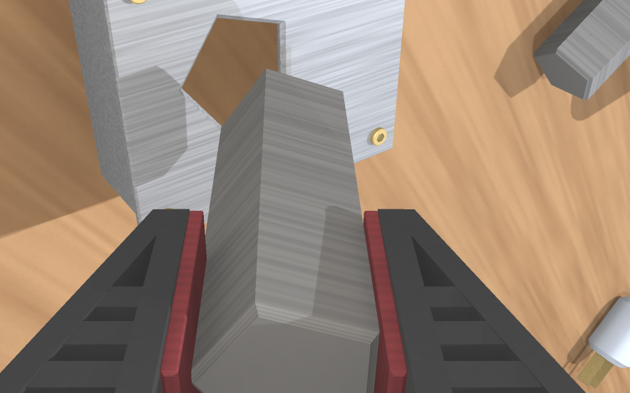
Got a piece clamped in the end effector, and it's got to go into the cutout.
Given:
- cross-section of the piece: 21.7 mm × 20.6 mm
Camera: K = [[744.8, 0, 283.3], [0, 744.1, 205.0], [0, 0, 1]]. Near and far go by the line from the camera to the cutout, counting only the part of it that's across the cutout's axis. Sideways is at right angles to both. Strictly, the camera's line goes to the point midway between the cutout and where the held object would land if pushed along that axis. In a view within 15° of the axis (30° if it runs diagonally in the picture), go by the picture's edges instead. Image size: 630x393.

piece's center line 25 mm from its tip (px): (288, 204)
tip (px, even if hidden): (287, 124)
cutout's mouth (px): (239, 72)
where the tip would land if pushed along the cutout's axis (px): (239, 90)
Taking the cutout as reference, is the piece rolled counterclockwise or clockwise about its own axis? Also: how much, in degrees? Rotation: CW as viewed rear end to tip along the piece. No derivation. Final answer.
1.4° clockwise
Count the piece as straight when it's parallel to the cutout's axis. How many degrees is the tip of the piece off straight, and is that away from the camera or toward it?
27.3°, away from the camera
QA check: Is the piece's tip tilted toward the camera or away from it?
The tip is tilted 27.3° away from the camera.
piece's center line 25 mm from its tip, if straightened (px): (381, 191)
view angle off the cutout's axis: 39.0°
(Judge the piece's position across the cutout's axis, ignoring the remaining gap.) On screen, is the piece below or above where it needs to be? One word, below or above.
below
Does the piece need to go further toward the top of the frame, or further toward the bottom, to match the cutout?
Further toward the top
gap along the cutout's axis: 16 mm
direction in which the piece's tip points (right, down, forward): [0.00, -0.56, 0.83]
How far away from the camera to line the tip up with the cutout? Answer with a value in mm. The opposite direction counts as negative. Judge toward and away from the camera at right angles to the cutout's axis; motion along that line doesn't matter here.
-2
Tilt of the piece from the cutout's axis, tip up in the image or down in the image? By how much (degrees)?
21.7° up
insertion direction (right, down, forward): [-0.56, -0.48, 0.67]
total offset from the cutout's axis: 4 mm
